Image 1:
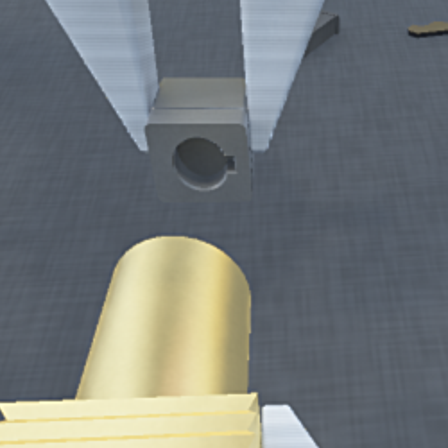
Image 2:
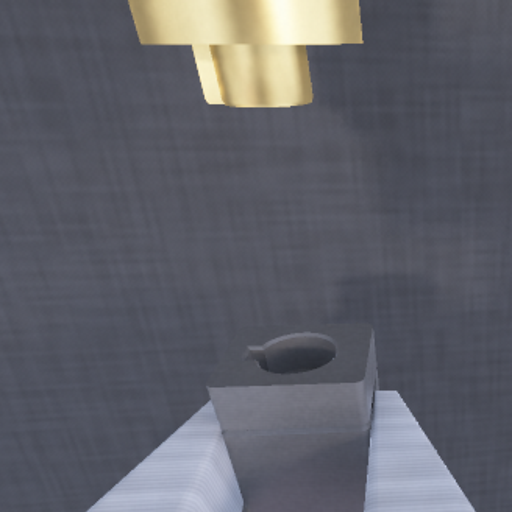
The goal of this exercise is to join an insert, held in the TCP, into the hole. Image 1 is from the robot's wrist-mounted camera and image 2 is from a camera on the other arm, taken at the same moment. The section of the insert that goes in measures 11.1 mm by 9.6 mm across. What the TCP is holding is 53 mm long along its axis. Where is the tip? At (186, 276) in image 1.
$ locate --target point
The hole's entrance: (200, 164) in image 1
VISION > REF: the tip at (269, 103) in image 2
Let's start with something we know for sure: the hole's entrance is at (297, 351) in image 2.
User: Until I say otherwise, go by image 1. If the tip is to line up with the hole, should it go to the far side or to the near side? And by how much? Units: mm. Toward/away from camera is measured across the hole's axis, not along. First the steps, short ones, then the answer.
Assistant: Image 1: tip at (186, 276), hole at (200, 164)
Image 2: tip at (269, 103), hole at (297, 351)
Let g be the gap along the axis, d the offset away from image 1's camera, and s the offset to the right in image 1
s ≈ 1.0 mm
In image 1 it looks 17.9 mm out along the axis: 0.45 g + 0.89 d - 0.01 s = 17.9
In image 2 it looks 27.7 mm out along the axis: 0.88 g + 0.4 d + 0.27 s = 27.7
Solving: g = 28.6 mm, d = 5.7 mm
=> 5.7 mm to the near side

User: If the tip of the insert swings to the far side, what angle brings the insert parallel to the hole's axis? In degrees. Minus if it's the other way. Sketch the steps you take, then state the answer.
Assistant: If it were straight, the insert would be seen about 37° from end-on
It's seen about 36° from end-on
Its back end leans 37 - 36 = 1° to the near side, so its tip points to the far side
=> -1

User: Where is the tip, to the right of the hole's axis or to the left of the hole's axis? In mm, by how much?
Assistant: 1.0 mm right

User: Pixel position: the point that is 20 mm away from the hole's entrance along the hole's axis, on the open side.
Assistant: (190, 219)

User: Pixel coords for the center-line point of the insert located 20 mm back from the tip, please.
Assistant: (173, 358)

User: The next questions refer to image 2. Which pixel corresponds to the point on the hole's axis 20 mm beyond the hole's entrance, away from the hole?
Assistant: (267, 196)

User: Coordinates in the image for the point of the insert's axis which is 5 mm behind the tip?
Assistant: (259, 49)

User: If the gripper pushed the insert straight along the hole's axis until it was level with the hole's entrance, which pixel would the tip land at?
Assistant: (309, 332)

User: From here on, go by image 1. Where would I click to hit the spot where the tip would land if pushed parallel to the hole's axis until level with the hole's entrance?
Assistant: (201, 191)

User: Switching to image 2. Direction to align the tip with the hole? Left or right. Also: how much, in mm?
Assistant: 2.0 mm left

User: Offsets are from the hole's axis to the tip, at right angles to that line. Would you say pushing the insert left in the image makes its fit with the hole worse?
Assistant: No
